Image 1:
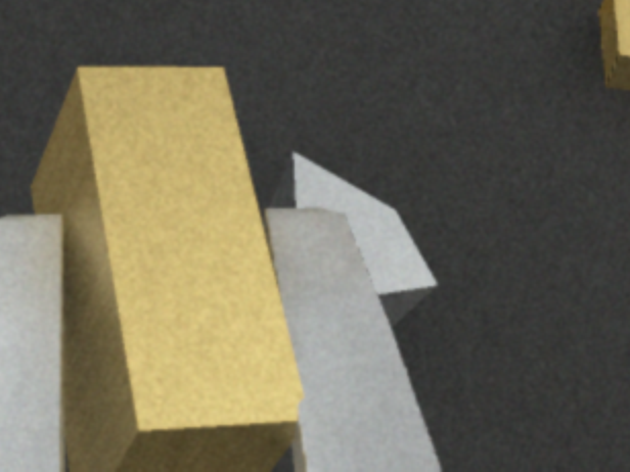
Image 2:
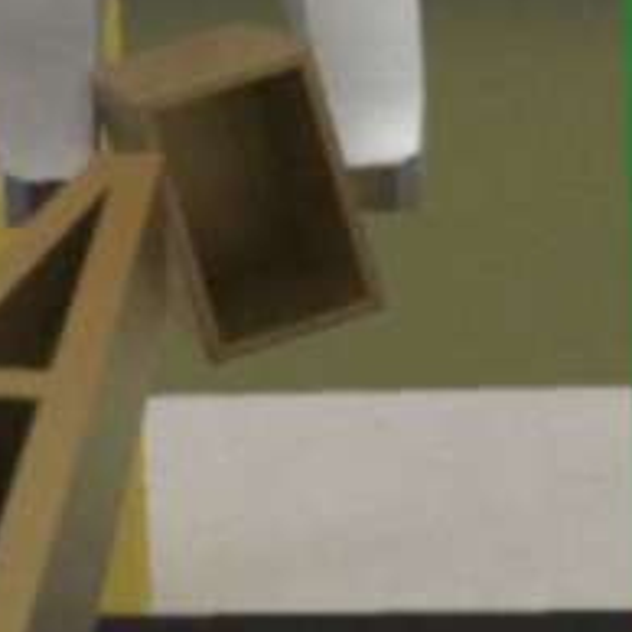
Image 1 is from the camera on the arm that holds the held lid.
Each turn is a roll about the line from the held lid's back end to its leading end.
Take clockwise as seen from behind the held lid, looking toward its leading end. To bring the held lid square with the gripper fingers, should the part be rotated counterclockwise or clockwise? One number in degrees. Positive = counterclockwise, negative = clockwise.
14
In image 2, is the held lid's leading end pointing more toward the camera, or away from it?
toward
